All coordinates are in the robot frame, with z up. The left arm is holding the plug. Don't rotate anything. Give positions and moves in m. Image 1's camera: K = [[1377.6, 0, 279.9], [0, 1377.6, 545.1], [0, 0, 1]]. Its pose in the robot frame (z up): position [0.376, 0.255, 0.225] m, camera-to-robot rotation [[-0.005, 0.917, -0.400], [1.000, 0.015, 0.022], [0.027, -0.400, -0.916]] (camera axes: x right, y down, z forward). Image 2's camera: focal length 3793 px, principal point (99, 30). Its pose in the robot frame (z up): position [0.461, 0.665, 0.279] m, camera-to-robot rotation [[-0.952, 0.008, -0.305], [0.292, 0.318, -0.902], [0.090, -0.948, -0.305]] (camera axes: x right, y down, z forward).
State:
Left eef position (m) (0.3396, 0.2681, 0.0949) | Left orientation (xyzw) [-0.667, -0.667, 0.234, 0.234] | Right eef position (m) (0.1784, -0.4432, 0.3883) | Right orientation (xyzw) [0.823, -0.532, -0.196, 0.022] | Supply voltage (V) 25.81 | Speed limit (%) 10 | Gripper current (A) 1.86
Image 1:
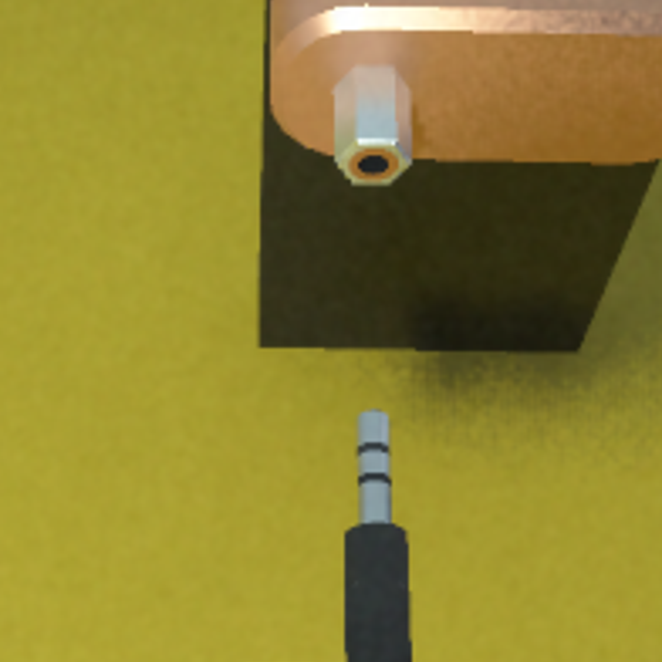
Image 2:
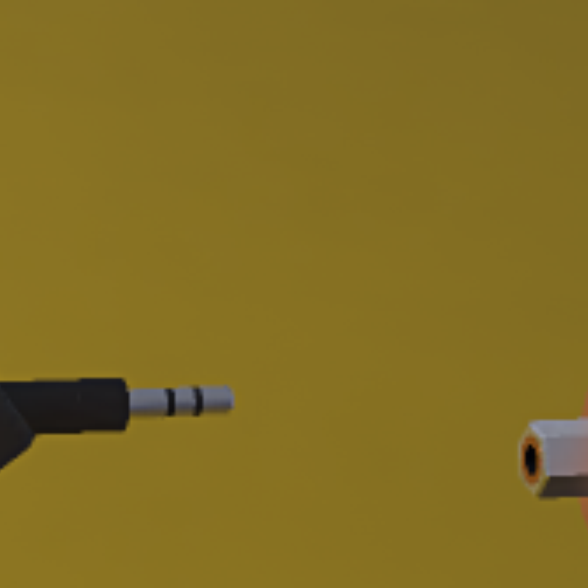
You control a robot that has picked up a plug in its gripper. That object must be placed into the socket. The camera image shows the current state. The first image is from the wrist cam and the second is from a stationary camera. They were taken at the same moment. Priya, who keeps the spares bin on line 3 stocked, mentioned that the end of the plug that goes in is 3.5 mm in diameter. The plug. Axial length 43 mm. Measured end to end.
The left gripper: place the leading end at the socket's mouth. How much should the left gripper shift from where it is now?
(-0.0403, 0.0018, -0.0090)
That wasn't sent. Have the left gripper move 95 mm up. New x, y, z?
(0.3396, 0.2681, 0.1899)
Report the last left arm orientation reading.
[-0.667, -0.667, 0.234, 0.234]
